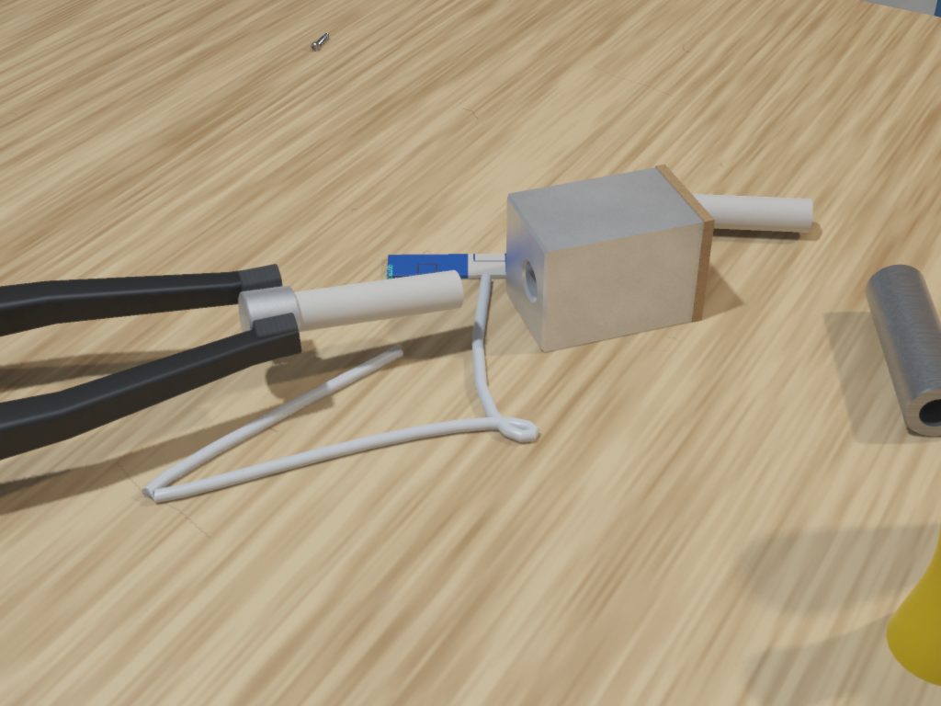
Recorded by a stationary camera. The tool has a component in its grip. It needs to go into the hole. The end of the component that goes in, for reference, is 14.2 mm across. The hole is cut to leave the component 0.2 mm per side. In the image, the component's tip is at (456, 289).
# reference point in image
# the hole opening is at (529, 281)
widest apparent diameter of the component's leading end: 39 px
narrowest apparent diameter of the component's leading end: 13 px
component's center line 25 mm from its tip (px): (391, 298)
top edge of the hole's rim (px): (525, 262)
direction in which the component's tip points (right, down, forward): [0.93, -0.15, 0.33]
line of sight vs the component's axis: 71°
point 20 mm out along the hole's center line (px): (478, 291)
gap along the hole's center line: 28.7 mm
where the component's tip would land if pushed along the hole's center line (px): (529, 275)

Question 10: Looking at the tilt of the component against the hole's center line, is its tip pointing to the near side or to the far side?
far side

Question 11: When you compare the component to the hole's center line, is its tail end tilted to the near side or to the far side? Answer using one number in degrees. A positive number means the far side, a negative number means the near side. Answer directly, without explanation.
-5

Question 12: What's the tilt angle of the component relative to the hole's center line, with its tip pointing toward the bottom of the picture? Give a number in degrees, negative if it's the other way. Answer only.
3

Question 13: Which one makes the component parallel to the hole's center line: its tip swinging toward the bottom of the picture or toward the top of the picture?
up

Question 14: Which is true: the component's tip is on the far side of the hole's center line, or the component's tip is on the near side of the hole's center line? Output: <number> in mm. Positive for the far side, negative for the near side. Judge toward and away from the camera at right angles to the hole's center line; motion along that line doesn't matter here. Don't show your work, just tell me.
-1.6
